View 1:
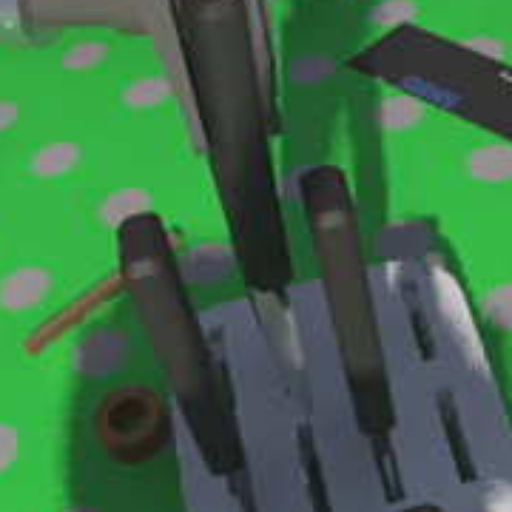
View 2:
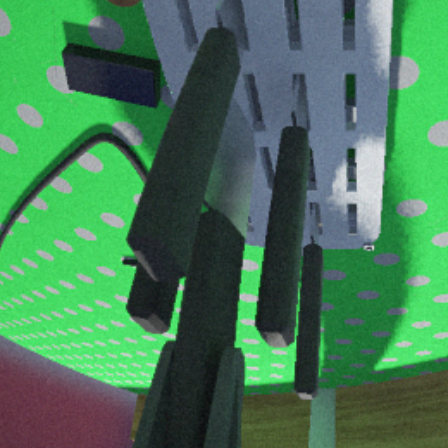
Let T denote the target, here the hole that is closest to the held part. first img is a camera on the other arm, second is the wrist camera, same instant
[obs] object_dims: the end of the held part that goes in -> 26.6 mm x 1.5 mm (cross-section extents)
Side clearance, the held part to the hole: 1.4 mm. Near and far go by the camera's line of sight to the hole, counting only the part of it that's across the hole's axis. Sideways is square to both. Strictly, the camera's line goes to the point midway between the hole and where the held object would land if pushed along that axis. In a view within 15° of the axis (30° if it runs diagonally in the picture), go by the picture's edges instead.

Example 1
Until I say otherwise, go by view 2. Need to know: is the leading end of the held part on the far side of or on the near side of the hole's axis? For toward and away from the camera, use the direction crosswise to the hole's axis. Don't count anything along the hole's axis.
near side
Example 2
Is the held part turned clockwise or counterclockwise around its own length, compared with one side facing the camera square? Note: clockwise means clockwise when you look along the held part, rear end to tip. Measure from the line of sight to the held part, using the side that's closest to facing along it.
counterclockwise
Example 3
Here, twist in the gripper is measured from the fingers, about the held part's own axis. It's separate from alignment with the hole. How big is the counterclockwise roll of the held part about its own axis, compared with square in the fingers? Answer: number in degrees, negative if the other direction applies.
14
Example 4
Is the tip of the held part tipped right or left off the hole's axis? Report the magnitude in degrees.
3 deg left
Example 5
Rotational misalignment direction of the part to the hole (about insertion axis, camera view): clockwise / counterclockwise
counterclockwise
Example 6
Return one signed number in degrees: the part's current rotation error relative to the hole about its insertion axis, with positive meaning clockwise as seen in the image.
-14
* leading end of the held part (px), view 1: (292, 394)
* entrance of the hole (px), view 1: (312, 470)
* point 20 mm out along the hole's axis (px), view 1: (297, 424)
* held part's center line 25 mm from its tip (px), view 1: (277, 327)
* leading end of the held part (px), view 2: (241, 112)
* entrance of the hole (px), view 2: (254, 104)
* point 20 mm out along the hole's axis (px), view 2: (245, 143)
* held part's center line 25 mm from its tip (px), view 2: (231, 169)
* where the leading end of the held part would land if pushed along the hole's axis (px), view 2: (250, 80)
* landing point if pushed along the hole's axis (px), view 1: (305, 432)
